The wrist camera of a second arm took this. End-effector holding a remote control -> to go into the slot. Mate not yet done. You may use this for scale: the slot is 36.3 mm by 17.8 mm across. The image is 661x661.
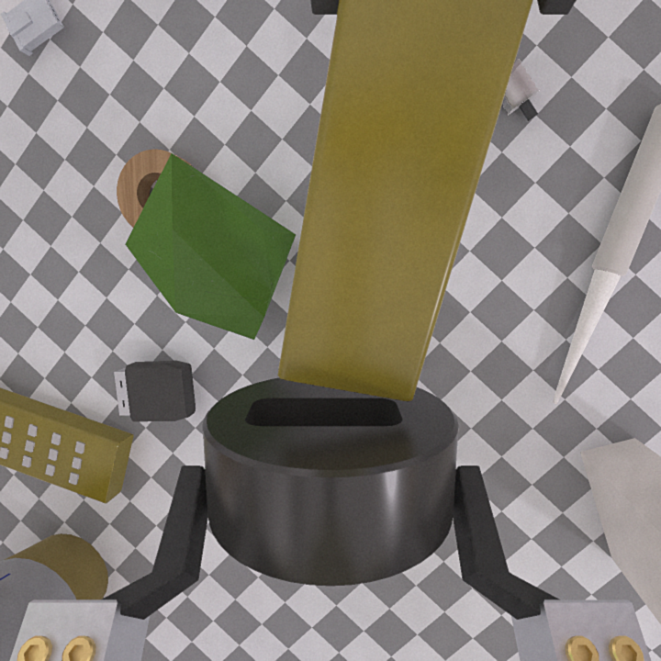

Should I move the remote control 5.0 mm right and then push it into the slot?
No. That move goes the wrong way. Swing the remote control's tail end 11° left and 10° away from the camera, pivoting on its tip. Move the remote control 5.0 mm left. Then guide it straight in.

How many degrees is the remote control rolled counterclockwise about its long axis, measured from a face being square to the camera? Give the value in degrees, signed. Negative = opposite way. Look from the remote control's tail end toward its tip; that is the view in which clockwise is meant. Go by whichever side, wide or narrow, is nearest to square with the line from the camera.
7

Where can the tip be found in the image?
(345, 377)

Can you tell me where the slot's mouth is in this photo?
(324, 410)

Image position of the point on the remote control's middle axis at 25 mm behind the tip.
(368, 277)

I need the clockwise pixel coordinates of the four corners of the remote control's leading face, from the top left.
(283, 354), (406, 376), (413, 403), (276, 379)

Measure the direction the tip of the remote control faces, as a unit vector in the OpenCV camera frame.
[-0.19, 0.91, 0.38]

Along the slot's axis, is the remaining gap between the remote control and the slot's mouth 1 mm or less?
no

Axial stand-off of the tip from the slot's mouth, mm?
8.5 mm

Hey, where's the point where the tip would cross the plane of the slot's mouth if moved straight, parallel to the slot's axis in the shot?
(345, 411)
